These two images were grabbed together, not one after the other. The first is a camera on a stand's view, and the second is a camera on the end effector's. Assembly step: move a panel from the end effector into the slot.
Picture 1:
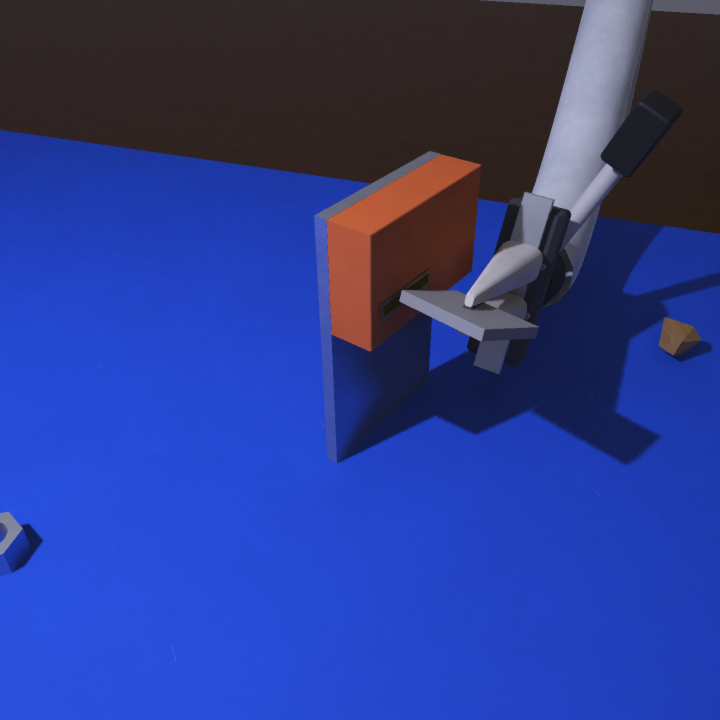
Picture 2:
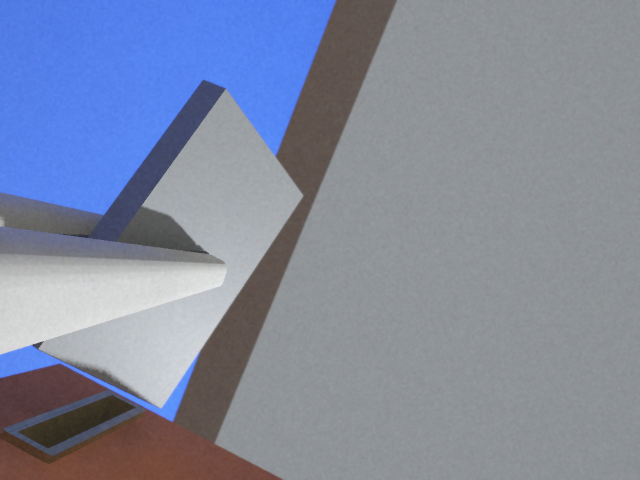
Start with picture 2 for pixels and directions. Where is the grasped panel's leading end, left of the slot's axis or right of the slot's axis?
left
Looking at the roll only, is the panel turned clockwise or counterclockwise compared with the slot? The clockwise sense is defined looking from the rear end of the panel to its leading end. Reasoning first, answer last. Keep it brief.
Across its leading end, its midline runs from x=86, y=368 to x=106, y=383
Matched to the slot, that would run from x=84, y=367 to x=109, y=384
So it's rolled about 22° clockwise
So: clockwise
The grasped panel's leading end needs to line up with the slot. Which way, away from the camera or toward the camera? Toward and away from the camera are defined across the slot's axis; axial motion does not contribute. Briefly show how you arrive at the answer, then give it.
Picture 2: leading end at x=96, y=375, slot at x=84, y=418
Picture 1: leading end at x=428, y=295, slot at x=406, y=294
Let g be the gap along the axis, d the offset away from picture 2's camera, and s the offset to the right in picture 2
s ≈ -1.4 mm
In picture 2 it looks 8.6 mm out along the axis: 0.94 g + 0.33 d = 8.6
In picture 1 it looks -3.8 mm across the axis (down is positive): 0.82 d - 0.57 s = -3.8
Solving: g = 11.1 mm, d = -5.6 mm
So: away
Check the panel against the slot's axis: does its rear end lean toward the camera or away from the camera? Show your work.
If it were straight, the panel would be seen about 74° from end-on
It's seen about 85° from end-on
Its rear end leans 85 - 74 = 11° away from the camera, so its leading end points toward the camera
So: away
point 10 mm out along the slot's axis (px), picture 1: x=421, y=300
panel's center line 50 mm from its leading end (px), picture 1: x=495, y=326
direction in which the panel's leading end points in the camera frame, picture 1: [-0.61, -0.37, 0.70]
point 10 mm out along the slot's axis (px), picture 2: x=104, y=375
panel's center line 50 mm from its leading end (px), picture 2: x=232, y=180
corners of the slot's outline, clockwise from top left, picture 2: x=16, y=431, x=111, y=394, x=136, y=407, x=48, y=448
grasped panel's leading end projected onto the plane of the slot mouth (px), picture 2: x=74, y=424
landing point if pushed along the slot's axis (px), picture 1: x=412, y=289
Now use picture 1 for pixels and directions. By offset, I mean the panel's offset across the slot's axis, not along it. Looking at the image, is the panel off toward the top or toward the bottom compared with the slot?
It's off toward the top of the image.
